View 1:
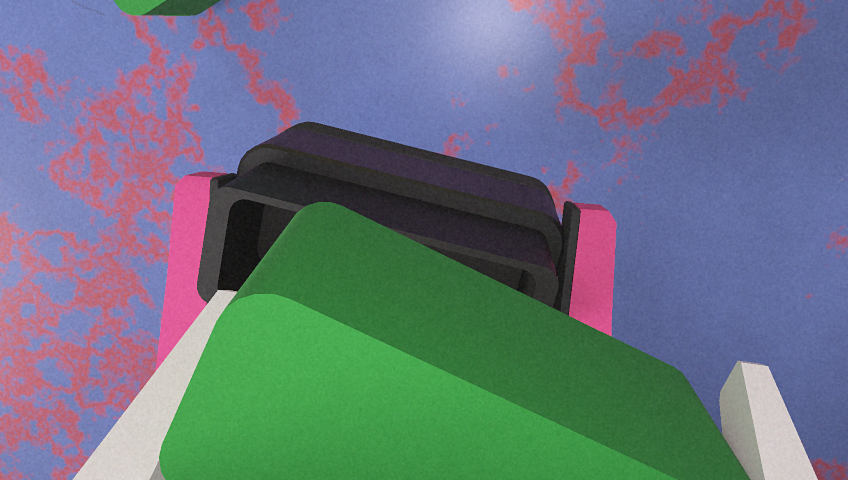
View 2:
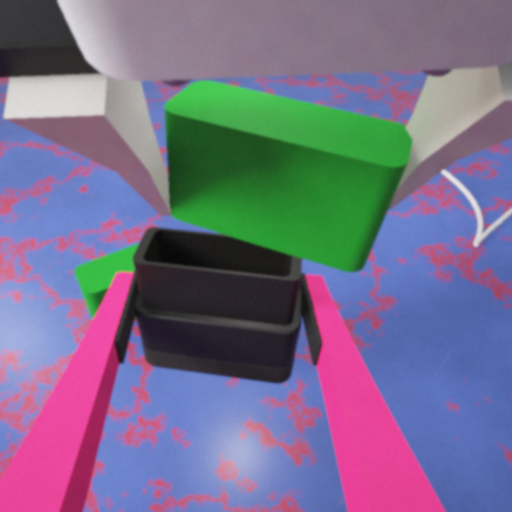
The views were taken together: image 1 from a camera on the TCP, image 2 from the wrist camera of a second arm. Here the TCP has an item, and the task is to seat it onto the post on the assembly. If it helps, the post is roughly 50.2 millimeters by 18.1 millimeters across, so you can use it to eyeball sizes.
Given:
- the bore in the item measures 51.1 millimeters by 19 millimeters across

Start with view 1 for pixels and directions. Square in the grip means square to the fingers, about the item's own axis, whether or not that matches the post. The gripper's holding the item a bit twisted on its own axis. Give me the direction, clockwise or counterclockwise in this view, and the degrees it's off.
Clockwise, 21.5°

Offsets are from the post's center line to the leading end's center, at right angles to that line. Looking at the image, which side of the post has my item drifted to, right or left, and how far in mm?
Right, 15 mm

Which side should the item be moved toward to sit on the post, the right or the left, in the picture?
left

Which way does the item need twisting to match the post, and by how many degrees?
Counterclockwise, 13.2°

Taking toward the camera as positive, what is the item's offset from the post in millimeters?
-1 mm

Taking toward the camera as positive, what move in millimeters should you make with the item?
1 mm

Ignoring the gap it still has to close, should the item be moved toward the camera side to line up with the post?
Yes

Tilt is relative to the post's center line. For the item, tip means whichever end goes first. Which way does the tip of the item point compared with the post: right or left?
Left

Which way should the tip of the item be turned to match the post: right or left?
Right
